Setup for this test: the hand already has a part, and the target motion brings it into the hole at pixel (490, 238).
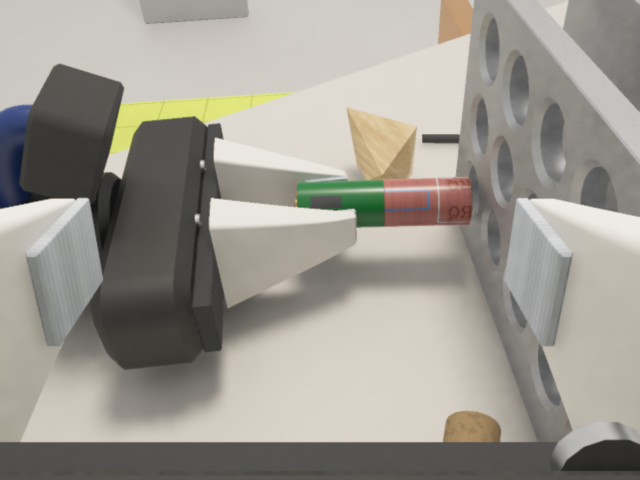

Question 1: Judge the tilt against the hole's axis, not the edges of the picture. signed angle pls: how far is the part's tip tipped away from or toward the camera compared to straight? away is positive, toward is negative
-4°
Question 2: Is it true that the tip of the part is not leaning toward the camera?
No
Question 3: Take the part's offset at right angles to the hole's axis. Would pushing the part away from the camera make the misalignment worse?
Yes
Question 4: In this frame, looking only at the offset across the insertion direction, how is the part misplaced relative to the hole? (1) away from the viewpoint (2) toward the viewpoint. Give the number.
1
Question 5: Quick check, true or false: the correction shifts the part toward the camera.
True
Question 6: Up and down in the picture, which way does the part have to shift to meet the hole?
Down
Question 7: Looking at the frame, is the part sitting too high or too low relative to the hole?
Too high
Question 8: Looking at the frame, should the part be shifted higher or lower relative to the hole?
Lower
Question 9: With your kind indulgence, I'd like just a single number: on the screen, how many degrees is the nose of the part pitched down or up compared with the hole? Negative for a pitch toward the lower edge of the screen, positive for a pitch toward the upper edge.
-3°
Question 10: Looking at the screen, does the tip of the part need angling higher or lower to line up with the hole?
Higher
